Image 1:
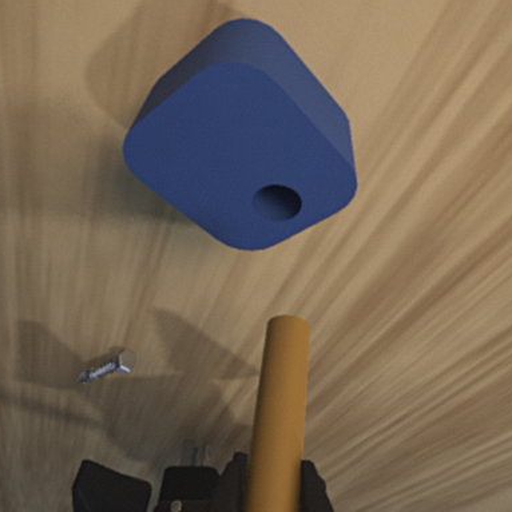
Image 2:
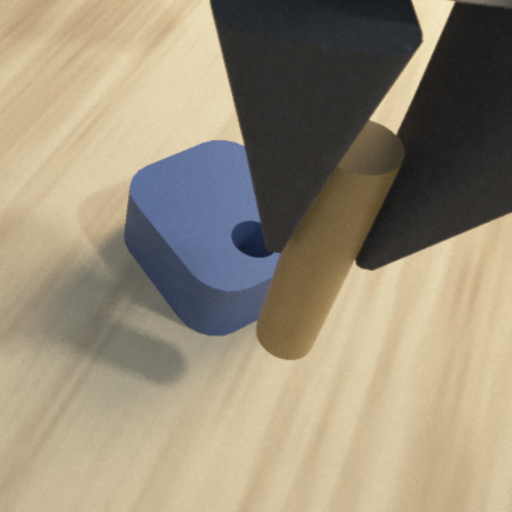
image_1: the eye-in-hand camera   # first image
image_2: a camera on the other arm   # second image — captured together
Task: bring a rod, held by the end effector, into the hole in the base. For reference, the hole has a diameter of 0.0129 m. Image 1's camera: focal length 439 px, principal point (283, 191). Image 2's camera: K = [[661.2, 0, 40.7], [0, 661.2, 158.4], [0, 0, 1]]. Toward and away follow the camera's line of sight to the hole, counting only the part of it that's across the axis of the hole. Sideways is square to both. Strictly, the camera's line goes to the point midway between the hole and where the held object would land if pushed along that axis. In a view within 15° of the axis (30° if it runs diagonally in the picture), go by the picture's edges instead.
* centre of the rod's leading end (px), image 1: (288, 326)
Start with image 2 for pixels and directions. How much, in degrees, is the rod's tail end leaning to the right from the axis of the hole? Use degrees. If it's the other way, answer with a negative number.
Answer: -2.4
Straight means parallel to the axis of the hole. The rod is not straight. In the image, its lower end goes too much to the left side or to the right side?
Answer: right
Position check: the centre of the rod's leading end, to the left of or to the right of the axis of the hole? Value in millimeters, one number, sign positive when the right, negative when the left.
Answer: 15.0
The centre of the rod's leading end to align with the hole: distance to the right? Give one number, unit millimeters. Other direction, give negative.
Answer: -15.0
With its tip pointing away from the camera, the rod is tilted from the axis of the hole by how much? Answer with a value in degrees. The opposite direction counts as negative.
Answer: 2.8
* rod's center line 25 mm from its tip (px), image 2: (308, 274)
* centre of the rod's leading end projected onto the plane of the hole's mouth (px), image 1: (290, 289)
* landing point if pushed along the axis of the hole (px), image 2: (271, 360)
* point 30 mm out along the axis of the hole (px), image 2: (281, 165)
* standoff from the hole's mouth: 12.9 mm
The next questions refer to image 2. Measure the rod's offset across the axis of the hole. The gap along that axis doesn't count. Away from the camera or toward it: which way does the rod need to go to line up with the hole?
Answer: away
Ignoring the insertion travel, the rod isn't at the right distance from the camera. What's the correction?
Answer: Move it farther from the camera.
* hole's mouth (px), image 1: (276, 203)
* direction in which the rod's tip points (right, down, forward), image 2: [0.08, 0.67, 0.74]
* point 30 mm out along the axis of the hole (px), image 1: (268, 303)
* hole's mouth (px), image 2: (254, 238)
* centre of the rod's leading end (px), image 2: (284, 334)
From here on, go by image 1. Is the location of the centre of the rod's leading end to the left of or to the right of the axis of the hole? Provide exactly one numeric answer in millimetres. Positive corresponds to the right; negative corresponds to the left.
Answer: 5.0
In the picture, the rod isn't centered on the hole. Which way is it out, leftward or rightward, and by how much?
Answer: Rightward, 5.0 mm
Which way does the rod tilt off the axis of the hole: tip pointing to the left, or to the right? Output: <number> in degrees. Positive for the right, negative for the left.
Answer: 3.1
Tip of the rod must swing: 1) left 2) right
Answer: 1
